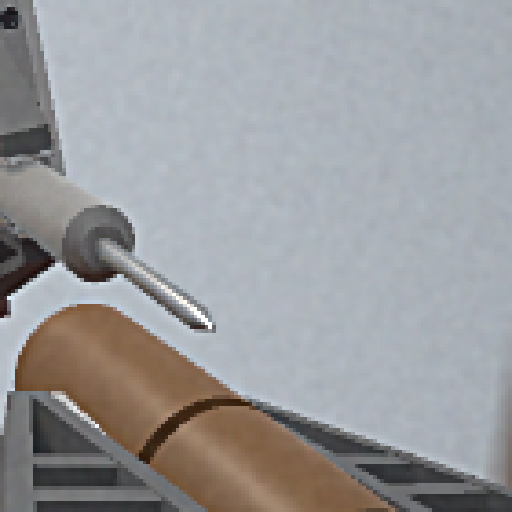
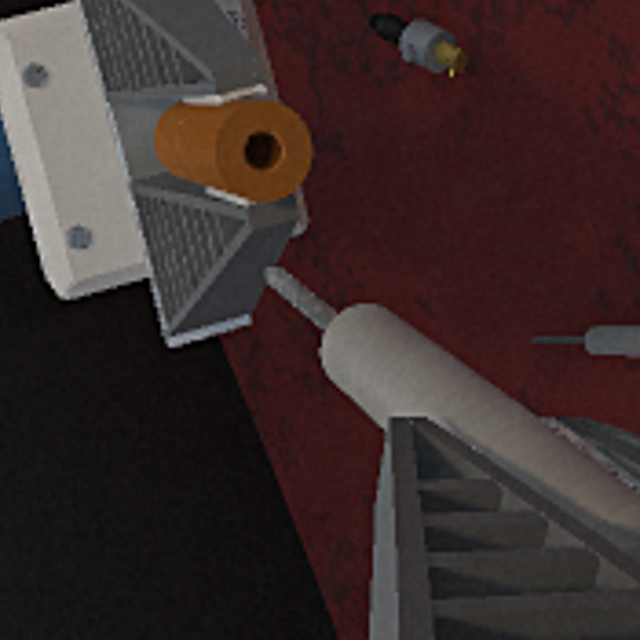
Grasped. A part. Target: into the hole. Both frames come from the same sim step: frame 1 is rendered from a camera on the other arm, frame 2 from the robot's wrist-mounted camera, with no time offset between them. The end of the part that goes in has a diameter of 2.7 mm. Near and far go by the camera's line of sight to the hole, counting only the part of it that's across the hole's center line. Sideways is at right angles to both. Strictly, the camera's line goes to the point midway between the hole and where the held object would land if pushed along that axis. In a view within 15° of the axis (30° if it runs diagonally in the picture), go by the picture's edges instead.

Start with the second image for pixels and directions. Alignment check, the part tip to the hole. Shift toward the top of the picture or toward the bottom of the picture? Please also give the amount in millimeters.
up, 15.0 mm
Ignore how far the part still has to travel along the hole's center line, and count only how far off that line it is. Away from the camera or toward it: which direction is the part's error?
Away from the camera.
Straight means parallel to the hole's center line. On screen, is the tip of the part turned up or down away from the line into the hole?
up
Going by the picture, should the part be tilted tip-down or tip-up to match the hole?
tip-down
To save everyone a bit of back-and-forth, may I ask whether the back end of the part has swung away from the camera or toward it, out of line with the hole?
Away
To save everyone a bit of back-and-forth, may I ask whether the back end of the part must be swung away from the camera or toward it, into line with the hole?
Toward
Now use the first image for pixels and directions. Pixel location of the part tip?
[213, 329]
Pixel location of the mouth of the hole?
[81, 373]
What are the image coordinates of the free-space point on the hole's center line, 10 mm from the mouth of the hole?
[42, 341]
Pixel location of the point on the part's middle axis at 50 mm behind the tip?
[68, 222]
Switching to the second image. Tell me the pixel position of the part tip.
[266, 269]
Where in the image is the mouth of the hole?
[264, 151]
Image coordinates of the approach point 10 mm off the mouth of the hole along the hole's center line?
[284, 154]
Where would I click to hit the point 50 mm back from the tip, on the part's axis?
[407, 383]
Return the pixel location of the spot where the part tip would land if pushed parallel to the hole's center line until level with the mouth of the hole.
[262, 267]
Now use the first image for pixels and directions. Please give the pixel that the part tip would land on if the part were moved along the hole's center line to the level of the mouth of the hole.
[224, 336]
